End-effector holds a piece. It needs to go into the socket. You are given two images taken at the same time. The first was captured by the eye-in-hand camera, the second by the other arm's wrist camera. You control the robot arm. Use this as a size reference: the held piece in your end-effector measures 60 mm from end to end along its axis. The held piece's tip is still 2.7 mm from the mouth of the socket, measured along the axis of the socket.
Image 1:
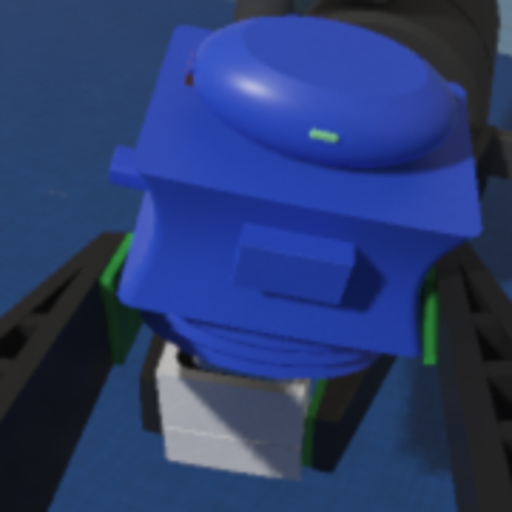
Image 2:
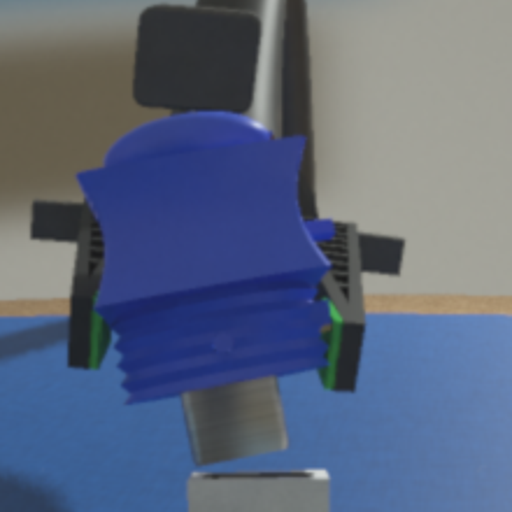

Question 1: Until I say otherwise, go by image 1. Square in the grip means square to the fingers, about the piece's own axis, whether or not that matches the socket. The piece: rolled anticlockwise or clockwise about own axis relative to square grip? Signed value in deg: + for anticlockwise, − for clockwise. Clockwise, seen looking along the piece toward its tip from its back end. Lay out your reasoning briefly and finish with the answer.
Across its tip, its midline runs from [196, 358] to [299, 377]
Square in the fingers, that would run from [196, 359] to [299, 376]
So it's rolled about 1° clockwise
=> -1

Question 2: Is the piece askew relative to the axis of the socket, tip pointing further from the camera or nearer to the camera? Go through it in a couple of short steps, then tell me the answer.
If it were straight, the piece would be seen about 41° from end-on
It's seen about 36° from end-on
Its back end leans 41 - 36 = 5° nearer to the camera, so its tip points further from the camera
=> Further

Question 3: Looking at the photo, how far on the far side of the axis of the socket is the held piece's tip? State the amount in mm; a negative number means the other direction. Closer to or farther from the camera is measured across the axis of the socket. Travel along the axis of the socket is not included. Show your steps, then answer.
Image 1: tip at [247, 368], socket at [234, 362]
Image 2: tip at [242, 457], socket at [258, 475]
Let g be the gap along the axis, d the offset away from image 1's camera, and s the offset to the right in image 1
s ≈ 2.0 mm
In image 1 it looks -0.9 mm out along the axis: 0.66 g + 0.75 d - 0.01 s = -0.9
In image 2 it looks 3.2 mm out along the axis: 0.99 g - 0.15 d - 0.03 s = 3.2
Solving: g = 2.7 mm, d = -3.6 mm
=> -3.6

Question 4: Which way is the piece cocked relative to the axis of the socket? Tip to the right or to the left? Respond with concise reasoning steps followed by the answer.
Tip at [247, 368]
50 mm back along its center line: [316, 122]
If it were straight, that would be at [248, 91]
The difference has a component of 66.8 px to the right
At about 8.48 px/mm, that's 66.8 / 8.48 = 7.9 mm
Its back end leans asin(7.9 / 50) = 9° that way, so its tip points to the left
=> Left

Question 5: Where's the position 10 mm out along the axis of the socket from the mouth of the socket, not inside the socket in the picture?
[233, 319]

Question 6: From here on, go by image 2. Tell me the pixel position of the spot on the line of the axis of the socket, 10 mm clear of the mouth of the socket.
[256, 415]

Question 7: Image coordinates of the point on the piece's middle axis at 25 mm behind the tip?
[215, 314]

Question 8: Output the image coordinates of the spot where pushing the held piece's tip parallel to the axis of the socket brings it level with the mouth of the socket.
[243, 473]

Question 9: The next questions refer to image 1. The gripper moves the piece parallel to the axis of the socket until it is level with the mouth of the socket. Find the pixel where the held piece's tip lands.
[248, 379]

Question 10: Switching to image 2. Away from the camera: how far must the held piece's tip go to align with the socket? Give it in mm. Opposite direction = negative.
-3.1

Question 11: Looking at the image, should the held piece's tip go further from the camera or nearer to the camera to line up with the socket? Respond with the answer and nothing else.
Nearer
